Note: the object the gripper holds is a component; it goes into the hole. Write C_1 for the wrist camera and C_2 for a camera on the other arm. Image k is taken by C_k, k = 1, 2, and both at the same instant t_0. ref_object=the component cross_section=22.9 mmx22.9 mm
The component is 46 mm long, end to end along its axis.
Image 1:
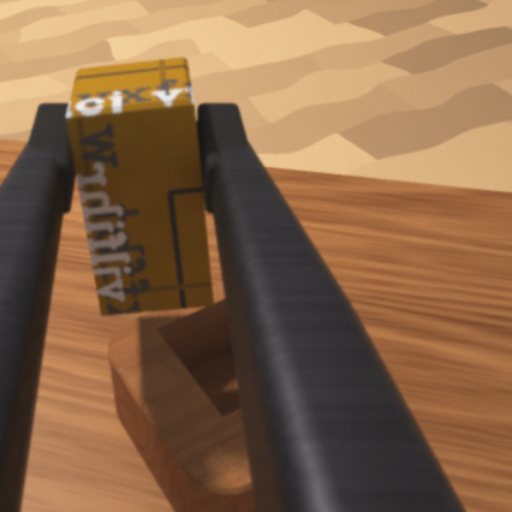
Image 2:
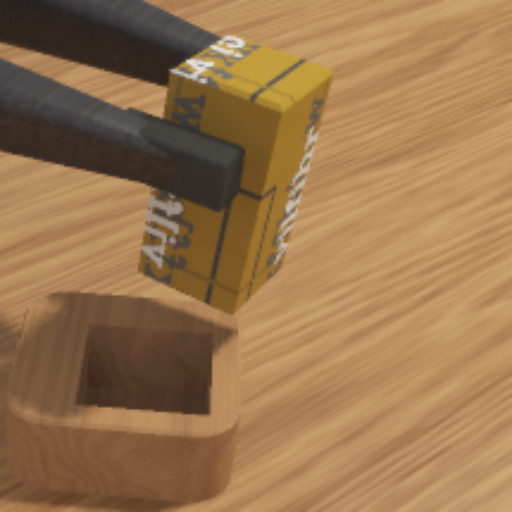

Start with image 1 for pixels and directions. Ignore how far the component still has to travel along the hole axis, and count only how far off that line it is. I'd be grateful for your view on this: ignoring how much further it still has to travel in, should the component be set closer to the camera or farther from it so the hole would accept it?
closer

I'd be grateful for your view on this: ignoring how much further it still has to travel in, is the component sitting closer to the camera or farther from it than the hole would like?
farther

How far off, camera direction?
3.6 mm too far from the camera.

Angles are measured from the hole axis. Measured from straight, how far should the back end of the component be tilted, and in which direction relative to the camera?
4°, toward the camera

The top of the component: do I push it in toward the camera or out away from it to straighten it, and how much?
In toward the camera, 4 degrees

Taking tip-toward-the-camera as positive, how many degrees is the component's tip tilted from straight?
4 degrees

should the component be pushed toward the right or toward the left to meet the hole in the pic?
toward the right

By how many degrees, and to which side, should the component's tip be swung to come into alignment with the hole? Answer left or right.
3 degrees, left

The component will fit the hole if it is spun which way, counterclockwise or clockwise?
counterclockwise

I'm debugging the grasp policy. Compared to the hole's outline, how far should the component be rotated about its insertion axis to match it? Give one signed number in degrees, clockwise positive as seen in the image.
-27°
